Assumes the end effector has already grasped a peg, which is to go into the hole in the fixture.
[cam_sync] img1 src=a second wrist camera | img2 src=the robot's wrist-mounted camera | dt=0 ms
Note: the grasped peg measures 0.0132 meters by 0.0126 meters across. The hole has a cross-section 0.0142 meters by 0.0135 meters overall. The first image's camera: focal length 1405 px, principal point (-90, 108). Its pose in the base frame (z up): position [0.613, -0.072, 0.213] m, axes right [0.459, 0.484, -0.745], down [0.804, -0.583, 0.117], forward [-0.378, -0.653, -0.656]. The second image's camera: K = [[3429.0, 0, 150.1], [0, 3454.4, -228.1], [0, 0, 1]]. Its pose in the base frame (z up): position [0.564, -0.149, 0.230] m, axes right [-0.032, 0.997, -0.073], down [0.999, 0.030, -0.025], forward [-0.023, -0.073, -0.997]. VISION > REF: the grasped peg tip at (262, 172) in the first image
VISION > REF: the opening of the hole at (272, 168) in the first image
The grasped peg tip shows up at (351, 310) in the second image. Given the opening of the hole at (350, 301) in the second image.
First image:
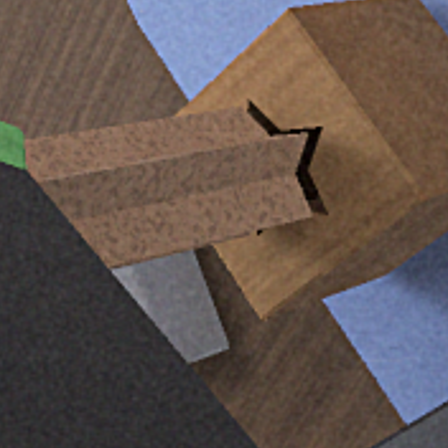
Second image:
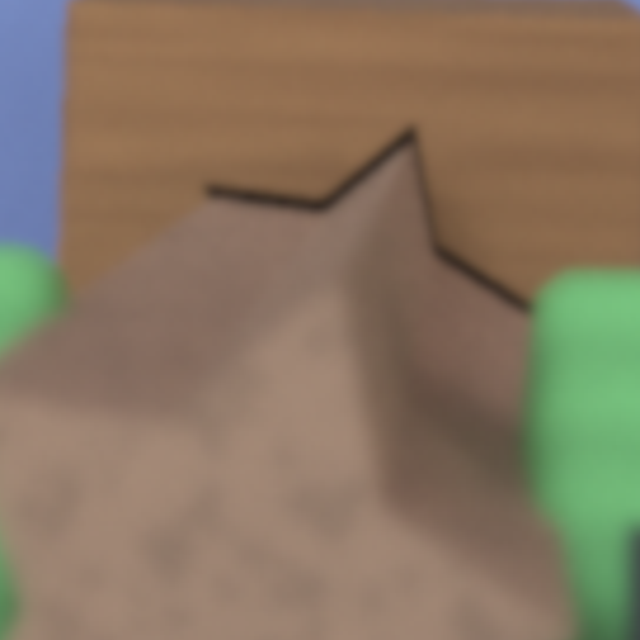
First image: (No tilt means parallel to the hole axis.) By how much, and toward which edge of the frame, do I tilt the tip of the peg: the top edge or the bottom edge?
2° toward the top edge

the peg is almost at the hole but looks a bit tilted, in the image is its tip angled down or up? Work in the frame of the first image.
its tip is angled down.

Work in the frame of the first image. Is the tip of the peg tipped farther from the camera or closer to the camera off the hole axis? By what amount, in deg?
2 deg closer

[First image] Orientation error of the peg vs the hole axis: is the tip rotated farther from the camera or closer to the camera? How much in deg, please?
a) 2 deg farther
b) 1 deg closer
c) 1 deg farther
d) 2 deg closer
d

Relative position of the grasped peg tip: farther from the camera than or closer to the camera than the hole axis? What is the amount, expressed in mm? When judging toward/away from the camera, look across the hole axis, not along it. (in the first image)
0.1 mm closer

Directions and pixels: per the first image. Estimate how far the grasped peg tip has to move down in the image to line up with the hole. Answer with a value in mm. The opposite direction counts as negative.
-0.1

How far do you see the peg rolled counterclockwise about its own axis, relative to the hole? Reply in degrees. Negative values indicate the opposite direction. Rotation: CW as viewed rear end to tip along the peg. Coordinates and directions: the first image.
0
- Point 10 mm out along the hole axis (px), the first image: (212, 183)
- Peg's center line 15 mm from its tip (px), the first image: (162, 192)
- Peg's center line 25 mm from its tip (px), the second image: (321, 380)
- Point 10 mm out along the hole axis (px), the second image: (347, 336)
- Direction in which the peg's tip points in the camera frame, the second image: [0.10, 0.07, 0.99]
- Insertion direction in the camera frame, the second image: [0.07, 0.03, 1.00]
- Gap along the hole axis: 1.9 mm
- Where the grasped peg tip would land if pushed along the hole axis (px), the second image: (352, 303)
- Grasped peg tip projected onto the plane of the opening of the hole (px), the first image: (273, 169)

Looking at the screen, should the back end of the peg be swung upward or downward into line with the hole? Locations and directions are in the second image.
downward

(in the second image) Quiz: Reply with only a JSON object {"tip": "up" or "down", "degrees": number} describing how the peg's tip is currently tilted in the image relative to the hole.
{"tip": "down", "degrees": 2}
